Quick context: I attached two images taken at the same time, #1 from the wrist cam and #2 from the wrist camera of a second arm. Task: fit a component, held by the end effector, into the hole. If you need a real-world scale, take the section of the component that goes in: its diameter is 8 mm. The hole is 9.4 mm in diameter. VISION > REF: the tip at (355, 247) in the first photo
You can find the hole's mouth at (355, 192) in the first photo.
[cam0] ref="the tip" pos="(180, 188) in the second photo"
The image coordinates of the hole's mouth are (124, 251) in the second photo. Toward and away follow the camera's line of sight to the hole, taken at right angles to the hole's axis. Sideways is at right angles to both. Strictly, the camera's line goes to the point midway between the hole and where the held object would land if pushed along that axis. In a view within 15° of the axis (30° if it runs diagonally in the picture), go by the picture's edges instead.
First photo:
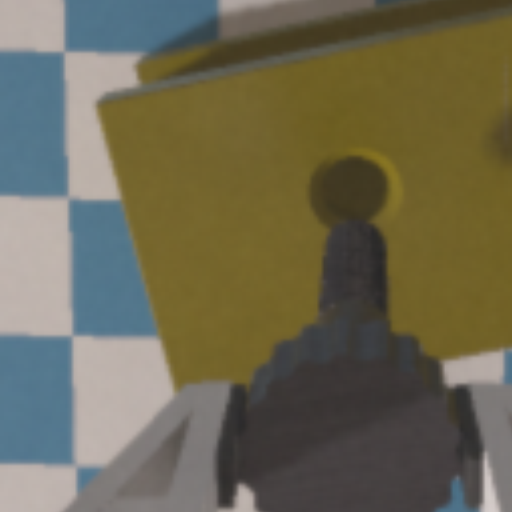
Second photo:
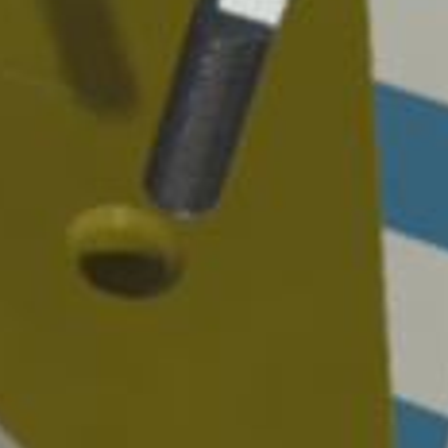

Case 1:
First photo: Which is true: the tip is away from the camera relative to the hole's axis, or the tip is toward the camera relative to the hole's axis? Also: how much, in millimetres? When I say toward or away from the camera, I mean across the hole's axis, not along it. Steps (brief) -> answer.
The first photo: tip at (355, 247), hole at (355, 192)
The second photo: tip at (180, 188), hole at (124, 251)
Let g be the gap along the axis, d the offset away from the first photo's camera, and s the offset to the right in the first photo
s ≈ -0.1 mm
In the first photo it looks 6.9 mm out along the axis: 0.27 g + 0.96 d = 6.9
In the second photo it looks 7.8 mm out along the axis: 0.66 g - 0.03 d + 0.75 s = 7.8
Solving: g = 12.1 mm, d = 3.8 mm
Final answer: Away, 3.8 mm
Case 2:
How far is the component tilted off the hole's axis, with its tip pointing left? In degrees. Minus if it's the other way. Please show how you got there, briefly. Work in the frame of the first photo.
Tip at (355, 247)
50 mm back along its center line: (349, 444)
If it were straight, that would be at (358, 429)
The difference has a component of 8.8 px left
At about 11.67 px/mm, that's 8.8 / 11.67 = 0.8 mm
Its back end leans asin(0.8 / 50) = 1° that way, so its tip points right
Final answer: -1
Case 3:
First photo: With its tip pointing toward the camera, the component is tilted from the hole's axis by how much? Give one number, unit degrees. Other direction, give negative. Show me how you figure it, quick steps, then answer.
If it were straight, the component would be seen about 18° from end-on
It's seen about 20° from end-on
Its back end leans 20 - 18 = 2° away from the camera, so its tip points toward the camera
Final answer: 2
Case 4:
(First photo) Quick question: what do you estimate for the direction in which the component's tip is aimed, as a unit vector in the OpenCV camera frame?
[0.01, -0.29, 0.96]
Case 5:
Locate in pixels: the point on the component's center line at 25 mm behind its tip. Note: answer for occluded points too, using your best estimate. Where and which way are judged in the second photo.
(232, 23)
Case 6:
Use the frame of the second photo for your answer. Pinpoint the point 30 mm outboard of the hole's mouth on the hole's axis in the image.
(174, 56)
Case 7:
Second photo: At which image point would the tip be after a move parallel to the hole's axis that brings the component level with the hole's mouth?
(159, 264)
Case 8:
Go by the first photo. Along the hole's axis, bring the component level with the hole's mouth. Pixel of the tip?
(355, 219)
